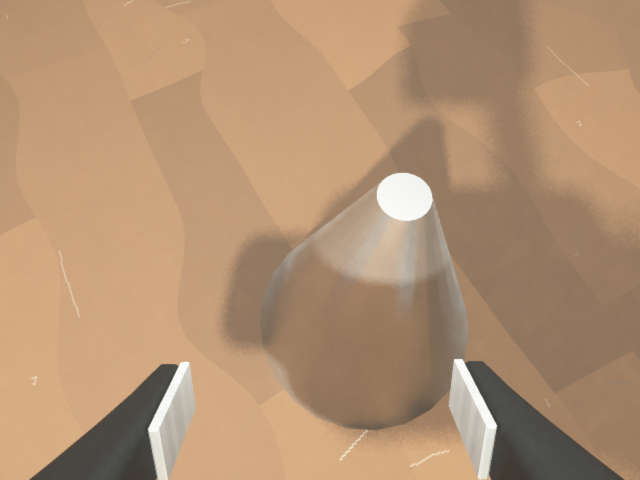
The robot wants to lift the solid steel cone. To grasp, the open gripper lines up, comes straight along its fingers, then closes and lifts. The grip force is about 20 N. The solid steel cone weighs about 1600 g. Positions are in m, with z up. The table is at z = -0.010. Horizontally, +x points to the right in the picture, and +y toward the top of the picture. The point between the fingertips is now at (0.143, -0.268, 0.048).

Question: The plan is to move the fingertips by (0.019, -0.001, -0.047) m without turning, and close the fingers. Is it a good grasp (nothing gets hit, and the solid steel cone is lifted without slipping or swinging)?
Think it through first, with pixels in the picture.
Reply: Open fingertips: (282, 401) and (467, 400)
Their height above the table: 0.012 m
Way in: clear.
The fingers overlap it by 0.008 m from their tips.
They meet a corner or a slope.
That's too steep for friction to hold.
Answer: No.
